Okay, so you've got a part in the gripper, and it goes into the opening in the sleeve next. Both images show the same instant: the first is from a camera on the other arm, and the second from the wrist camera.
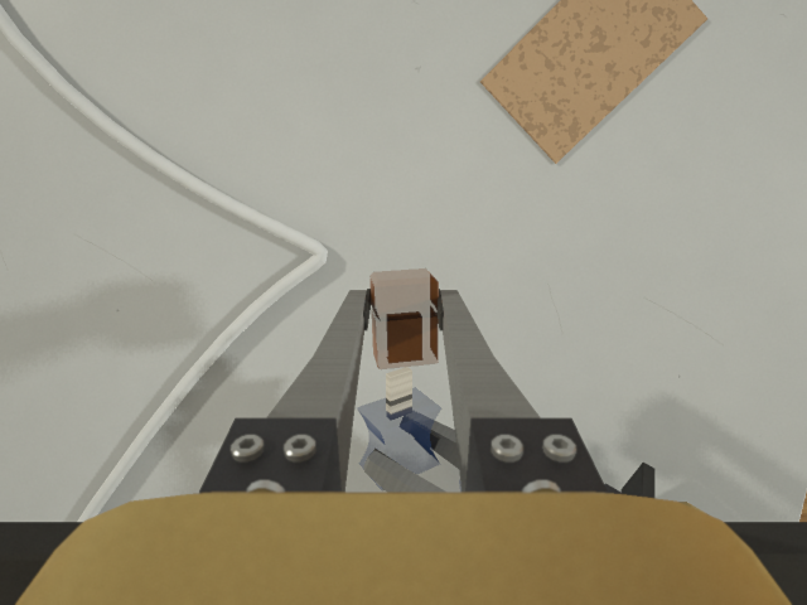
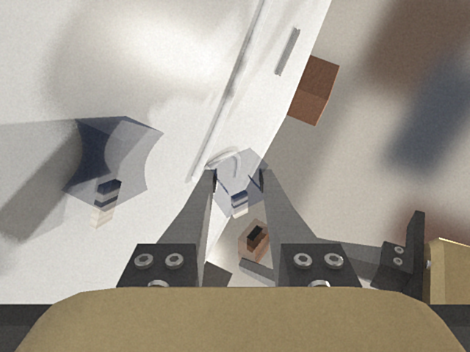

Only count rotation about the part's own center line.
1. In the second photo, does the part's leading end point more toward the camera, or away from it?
Away
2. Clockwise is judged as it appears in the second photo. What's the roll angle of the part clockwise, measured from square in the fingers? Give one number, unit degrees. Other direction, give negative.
-31
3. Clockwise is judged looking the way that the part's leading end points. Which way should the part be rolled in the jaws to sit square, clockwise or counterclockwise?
Clockwise
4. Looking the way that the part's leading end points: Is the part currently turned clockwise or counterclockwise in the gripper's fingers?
Counterclockwise
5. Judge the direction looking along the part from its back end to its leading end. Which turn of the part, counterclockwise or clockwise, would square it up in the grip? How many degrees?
31° clockwise
